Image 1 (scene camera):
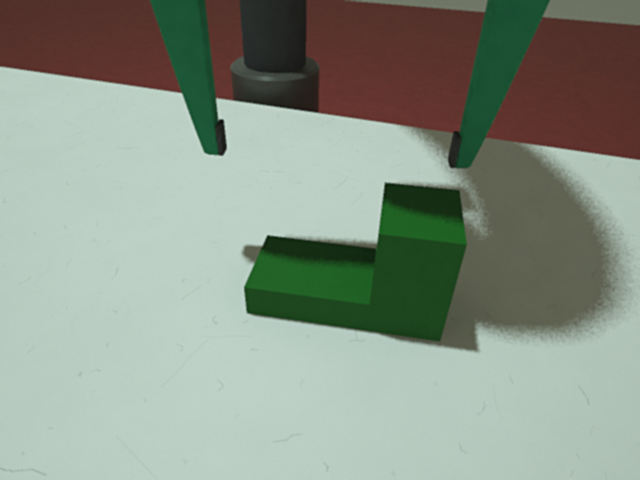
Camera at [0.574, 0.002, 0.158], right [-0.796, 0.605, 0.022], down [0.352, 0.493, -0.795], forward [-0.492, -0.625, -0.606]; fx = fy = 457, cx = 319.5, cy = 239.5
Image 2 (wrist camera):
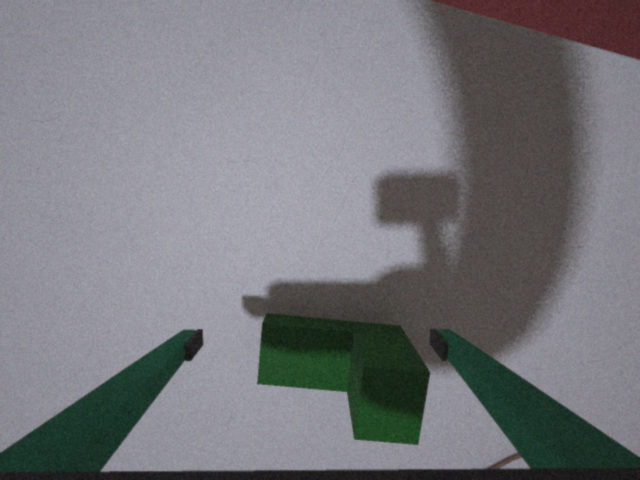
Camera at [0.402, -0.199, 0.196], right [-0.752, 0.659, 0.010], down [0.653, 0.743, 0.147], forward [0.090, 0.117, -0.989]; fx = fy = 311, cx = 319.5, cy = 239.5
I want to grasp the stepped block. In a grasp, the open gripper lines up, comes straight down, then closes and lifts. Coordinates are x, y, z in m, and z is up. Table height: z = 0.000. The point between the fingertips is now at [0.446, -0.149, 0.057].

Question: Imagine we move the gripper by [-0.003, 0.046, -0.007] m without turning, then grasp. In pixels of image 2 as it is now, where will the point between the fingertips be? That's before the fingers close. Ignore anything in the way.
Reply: [380, 390]

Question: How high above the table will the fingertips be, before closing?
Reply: 0.050 m

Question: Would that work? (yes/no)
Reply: yes

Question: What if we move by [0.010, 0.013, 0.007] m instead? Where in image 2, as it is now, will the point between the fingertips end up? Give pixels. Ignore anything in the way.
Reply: [320, 376]

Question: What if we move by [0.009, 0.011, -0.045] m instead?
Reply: [318, 325]

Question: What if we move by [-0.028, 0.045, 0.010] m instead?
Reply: [429, 378]
